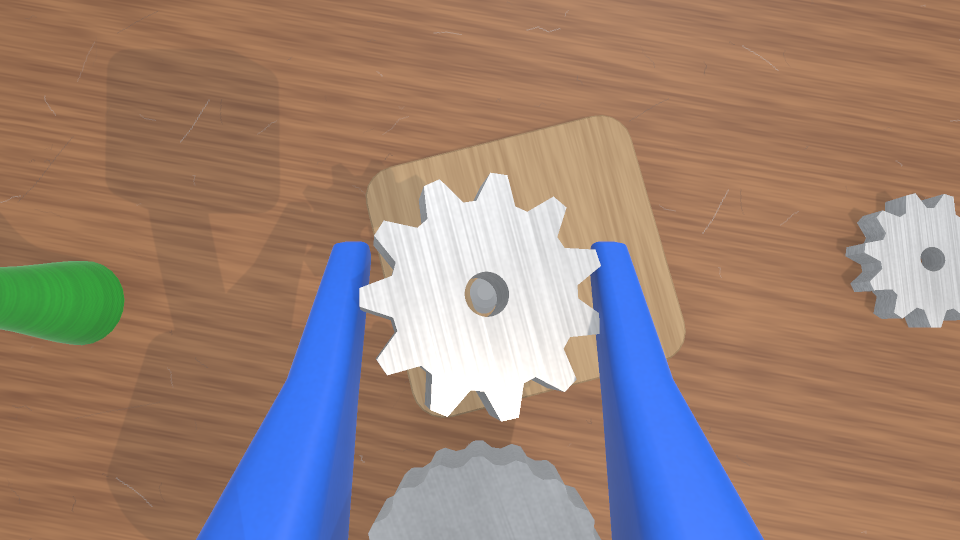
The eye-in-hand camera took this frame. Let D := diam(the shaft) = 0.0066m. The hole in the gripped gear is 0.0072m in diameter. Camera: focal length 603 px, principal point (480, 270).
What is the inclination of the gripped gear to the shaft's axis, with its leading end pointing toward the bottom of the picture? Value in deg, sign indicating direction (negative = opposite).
2
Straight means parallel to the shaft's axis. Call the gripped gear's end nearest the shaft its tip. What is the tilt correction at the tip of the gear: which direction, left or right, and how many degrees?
Right, 11°
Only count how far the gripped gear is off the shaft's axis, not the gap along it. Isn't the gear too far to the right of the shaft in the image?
No
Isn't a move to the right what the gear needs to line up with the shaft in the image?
Yes
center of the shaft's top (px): (485, 291)
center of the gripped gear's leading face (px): (476, 298)
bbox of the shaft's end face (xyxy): [477, 283, 493, 300]
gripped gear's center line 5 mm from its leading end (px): (481, 296)
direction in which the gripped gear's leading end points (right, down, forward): [-0.19, 0.13, 0.97]
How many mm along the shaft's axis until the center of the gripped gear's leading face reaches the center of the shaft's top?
Unclear when looking along the axis: about 14 to 27 mm. A look from the side would help.
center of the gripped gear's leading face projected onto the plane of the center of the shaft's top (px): (477, 303)
